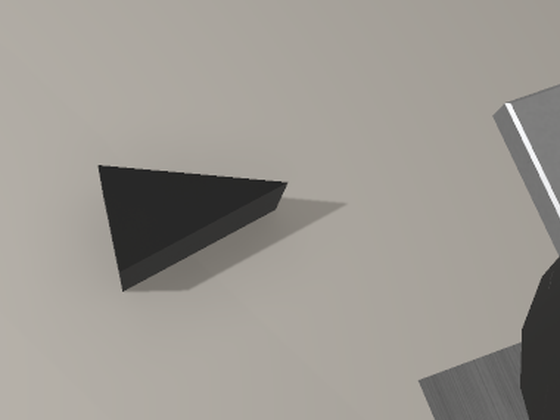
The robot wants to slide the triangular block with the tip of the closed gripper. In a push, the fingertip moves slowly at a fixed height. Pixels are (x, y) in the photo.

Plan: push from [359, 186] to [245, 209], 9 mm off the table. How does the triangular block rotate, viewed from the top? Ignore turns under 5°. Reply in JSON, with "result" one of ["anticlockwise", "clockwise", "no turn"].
{"result": "no turn"}
